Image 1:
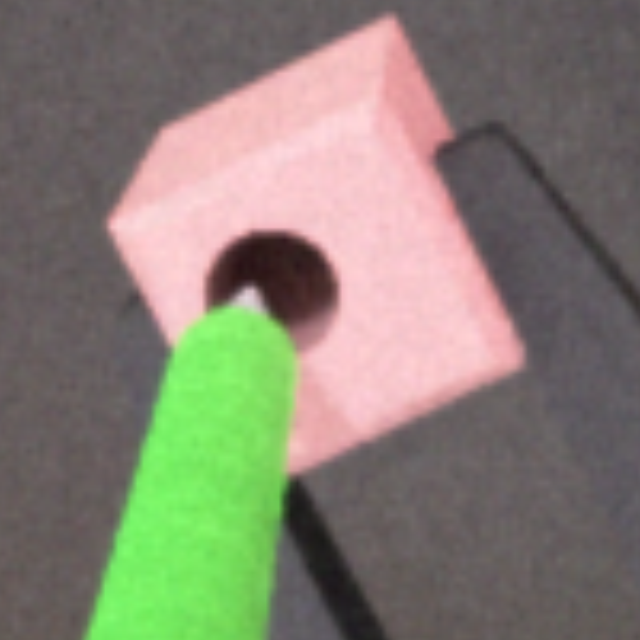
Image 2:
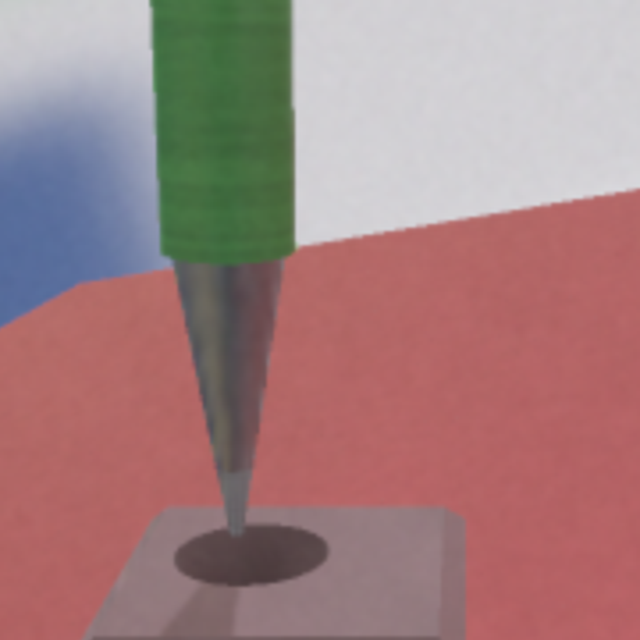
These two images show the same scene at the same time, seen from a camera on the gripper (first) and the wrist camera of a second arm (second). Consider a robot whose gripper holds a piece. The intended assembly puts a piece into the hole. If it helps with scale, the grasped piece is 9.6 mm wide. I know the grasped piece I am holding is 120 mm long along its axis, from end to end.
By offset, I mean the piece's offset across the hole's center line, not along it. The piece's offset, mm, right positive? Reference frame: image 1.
-1.8 mm
